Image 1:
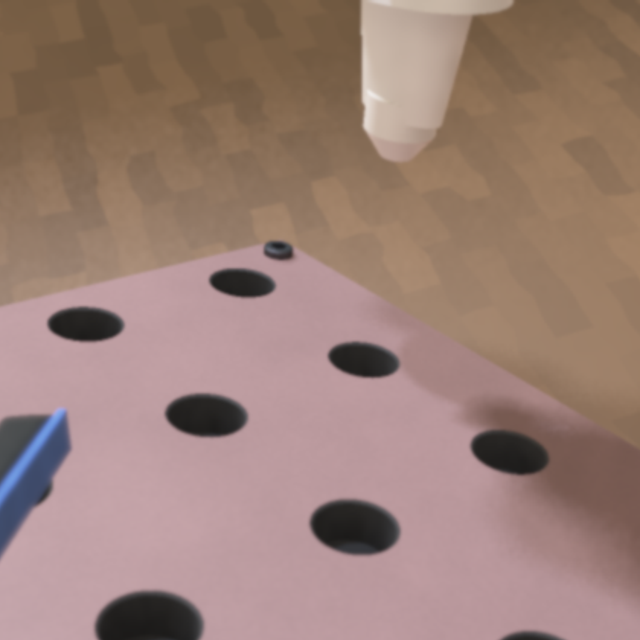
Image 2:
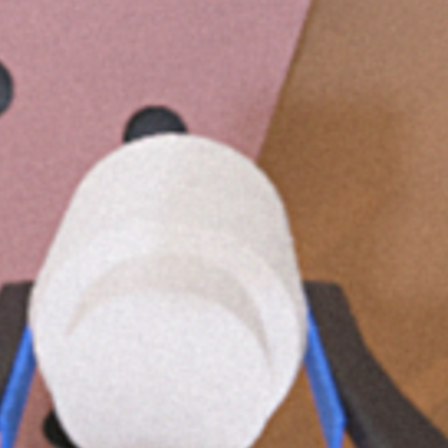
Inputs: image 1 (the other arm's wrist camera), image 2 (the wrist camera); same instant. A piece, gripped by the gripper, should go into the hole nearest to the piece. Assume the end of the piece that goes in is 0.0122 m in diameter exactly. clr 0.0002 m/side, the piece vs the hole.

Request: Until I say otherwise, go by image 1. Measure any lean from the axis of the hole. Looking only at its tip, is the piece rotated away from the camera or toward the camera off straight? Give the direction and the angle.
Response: Away from the camera, 2°
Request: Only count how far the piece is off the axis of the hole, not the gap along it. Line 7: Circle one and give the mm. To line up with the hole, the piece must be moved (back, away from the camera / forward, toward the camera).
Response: Forward, toward the camera, 5.3 mm
